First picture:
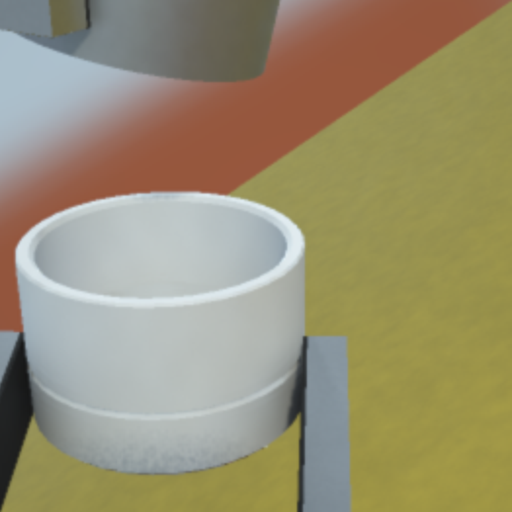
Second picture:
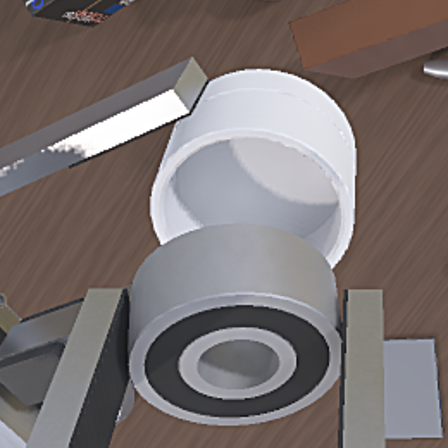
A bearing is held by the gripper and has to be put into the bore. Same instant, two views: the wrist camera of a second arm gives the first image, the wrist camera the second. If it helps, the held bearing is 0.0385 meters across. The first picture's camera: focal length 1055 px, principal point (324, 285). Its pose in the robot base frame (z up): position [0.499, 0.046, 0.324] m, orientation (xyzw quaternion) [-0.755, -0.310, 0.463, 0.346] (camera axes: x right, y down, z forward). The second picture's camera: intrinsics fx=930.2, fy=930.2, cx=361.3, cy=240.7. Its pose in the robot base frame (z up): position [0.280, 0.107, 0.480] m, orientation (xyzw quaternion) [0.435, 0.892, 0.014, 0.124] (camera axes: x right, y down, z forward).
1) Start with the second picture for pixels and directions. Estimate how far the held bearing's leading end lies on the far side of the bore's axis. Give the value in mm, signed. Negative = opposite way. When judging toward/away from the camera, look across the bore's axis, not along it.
-3.2
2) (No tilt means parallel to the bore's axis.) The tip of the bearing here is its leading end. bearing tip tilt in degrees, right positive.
-10
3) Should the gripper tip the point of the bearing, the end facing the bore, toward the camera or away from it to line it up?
Away from it
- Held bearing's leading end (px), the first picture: (134, 39)
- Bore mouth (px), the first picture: (162, 241)
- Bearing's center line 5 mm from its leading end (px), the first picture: (140, 5)
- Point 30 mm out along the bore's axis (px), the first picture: (151, 49)
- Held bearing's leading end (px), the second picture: (235, 295)
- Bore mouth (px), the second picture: (252, 218)
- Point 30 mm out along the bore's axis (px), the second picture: (236, 305)
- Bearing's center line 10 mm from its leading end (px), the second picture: (237, 337)
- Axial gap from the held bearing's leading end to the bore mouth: 31.0 mm
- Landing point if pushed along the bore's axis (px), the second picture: (252, 205)
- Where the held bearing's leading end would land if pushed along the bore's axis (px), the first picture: (146, 236)
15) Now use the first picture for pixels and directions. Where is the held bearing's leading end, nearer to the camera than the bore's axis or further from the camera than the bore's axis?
Further
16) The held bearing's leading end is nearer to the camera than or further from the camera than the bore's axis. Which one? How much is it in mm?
2.1 mm further
